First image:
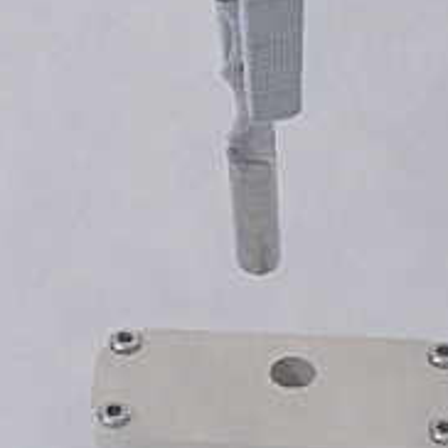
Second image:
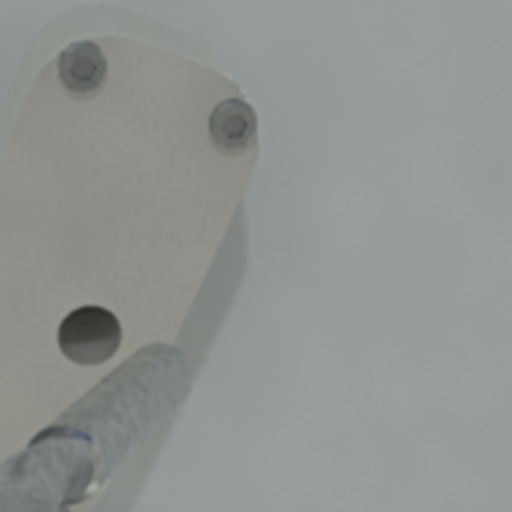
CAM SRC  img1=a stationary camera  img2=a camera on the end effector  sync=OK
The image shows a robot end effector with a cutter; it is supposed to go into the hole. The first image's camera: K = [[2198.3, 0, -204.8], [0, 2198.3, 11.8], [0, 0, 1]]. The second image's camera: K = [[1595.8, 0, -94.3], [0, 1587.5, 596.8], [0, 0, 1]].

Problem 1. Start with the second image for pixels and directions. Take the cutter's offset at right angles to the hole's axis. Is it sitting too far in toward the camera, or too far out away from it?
Too far in toward the camera
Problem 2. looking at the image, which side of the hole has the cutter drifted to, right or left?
right
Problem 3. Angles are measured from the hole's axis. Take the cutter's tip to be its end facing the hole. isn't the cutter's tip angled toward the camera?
no
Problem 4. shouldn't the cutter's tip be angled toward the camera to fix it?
yes
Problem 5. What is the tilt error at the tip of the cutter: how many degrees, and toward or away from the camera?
12.4° away from the camera
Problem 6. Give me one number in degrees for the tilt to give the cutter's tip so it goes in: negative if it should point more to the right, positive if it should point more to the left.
+18.3°
